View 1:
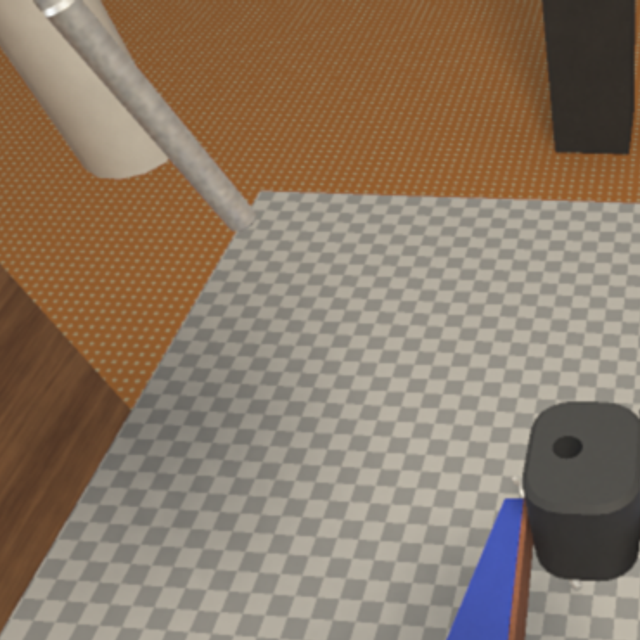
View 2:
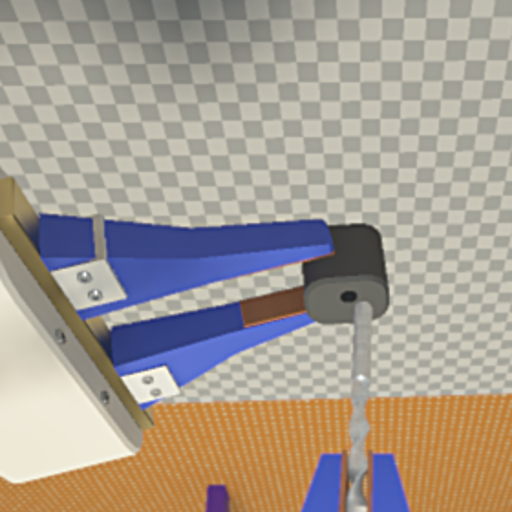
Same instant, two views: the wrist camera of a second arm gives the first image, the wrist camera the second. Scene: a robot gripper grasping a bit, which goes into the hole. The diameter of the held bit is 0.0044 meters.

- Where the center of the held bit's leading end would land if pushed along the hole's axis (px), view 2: (348, 185)
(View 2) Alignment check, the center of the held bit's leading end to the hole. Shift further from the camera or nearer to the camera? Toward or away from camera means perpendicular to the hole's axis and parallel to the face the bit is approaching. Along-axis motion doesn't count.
Further
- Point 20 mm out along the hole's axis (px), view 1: (559, 370)
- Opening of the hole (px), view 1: (567, 447)
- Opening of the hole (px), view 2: (348, 296)
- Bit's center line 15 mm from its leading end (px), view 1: (164, 127)
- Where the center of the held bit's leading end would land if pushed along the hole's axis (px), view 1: (345, 432)
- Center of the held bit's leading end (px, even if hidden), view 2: (363, 308)
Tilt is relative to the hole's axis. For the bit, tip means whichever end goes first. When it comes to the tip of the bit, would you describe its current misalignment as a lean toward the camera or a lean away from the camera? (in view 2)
Away
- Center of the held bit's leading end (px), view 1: (245, 223)
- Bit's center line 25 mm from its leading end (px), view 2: (361, 370)
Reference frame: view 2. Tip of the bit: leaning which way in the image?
Right
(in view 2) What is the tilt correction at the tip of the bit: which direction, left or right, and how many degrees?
Left, 5.2°
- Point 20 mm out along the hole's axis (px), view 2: (354, 343)
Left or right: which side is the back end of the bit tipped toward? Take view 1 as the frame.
Left
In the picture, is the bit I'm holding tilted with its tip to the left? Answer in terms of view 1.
No
